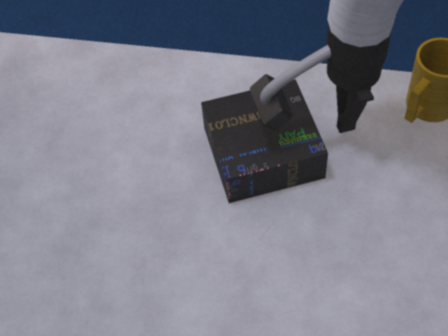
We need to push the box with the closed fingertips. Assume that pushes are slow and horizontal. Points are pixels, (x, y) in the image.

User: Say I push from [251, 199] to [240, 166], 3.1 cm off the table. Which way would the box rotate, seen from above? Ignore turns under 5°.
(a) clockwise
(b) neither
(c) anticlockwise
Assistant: a

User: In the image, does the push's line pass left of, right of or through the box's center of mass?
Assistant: Left of it

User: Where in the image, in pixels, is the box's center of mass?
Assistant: [262, 140]
